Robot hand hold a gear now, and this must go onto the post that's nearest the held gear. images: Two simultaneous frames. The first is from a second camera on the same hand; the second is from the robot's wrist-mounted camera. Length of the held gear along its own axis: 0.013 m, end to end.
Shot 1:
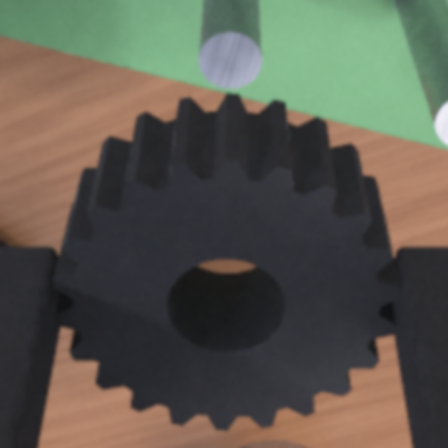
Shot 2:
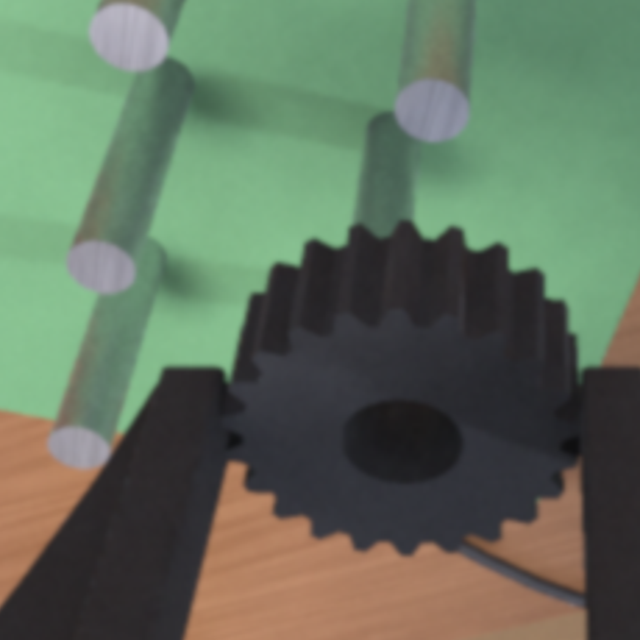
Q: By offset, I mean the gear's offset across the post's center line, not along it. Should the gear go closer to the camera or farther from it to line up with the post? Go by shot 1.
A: Farther

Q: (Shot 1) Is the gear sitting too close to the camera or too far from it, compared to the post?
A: Too close

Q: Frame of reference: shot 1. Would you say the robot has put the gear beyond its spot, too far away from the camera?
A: No
